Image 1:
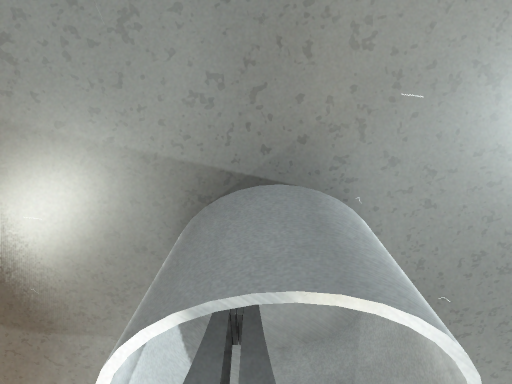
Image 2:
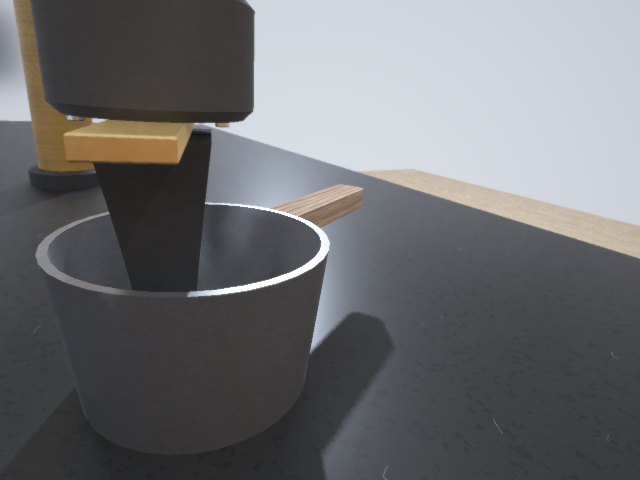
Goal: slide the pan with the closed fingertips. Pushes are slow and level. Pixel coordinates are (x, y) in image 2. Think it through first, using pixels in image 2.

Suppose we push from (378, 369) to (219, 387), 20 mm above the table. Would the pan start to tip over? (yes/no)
Center of mass: (209, 311)
The push is 20 mm up, and the edge of the base is 53 mm past the center of mass.
Tipping takes table friction over about 2.6, and most tables have less.
Answer: no
